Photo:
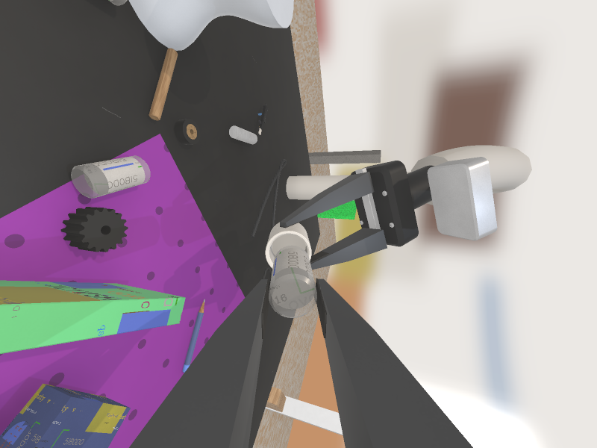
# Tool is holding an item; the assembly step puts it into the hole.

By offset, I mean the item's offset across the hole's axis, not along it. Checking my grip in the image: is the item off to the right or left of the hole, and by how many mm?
Right, 3 mm
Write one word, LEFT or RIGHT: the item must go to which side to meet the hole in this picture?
LEFT
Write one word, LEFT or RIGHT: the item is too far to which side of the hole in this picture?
RIGHT
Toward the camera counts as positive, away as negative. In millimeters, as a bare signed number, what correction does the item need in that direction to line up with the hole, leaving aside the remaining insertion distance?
-1
